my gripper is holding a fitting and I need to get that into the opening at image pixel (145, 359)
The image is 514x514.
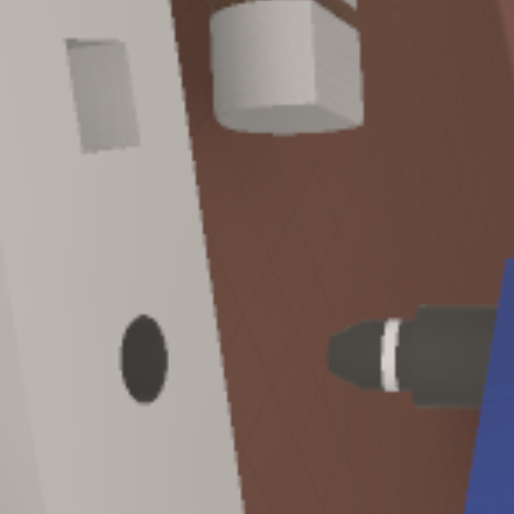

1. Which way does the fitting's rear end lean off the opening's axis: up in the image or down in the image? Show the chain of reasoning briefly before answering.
Tip at [331, 353]
10 mm back along its center line: [409, 355]
If it were straight, that would be at [406, 348]
The difference has a component of 7.3 px down in the image
At about 7.86 px/mm, that's 7.3 / 7.86 = 0.9 mm
Its rear end leans asin(0.9 / 10) = 5° that way, so its tip points up in the image
Answer: down
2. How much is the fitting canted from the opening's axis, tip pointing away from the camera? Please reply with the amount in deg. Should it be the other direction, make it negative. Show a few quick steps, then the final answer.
Tip at [331, 353]
10 mm back along its center line: [409, 355]
If it were straight, that would be at [406, 348]
The difference has a component of 3.7 px away from the camera
At about 2.4 px/mm, that's 3.7 / 2.4 = 1.5 mm
Its rear end leans asin(1.5 / 10) = 9° that way, so its tip points toward the camera
Answer: -9
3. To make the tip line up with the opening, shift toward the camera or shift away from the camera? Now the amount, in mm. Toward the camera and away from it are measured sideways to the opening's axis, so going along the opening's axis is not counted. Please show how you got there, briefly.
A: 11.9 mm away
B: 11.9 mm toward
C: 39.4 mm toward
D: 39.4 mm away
Tip at [331, 353], opening at [145, 359]
Gap along the axis ≈ 19.2 mm
Pushed straight in, it lands at [193, 364]
Its miss has a component of 47.9 px away from the camera
Scale that way ≈ 4.03 px/mm
Offset = 47.9 / 4.03 = 11.9 mm
Answer: B
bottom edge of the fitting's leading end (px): [331, 373]
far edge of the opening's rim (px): [166, 358]
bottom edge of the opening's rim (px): [146, 402]
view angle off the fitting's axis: 78°
